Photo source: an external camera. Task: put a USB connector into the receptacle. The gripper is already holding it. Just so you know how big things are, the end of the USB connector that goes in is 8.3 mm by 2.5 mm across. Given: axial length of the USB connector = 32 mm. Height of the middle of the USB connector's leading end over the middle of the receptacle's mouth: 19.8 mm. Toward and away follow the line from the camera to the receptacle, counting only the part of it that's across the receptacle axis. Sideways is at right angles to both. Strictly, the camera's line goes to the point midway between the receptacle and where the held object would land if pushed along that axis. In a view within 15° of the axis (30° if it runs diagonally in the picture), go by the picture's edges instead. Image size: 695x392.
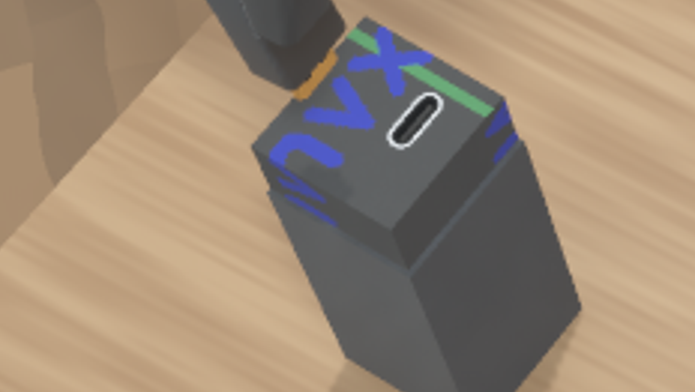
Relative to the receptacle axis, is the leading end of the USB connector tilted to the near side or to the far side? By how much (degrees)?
near side, 4°
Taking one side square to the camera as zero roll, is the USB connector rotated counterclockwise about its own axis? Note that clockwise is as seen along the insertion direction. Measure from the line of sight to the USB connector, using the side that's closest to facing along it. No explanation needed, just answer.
yes
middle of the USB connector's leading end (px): (315, 76)
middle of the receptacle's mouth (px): (415, 120)
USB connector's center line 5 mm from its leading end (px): (304, 57)
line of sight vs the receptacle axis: 32°
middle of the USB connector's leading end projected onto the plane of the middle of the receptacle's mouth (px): (345, 146)
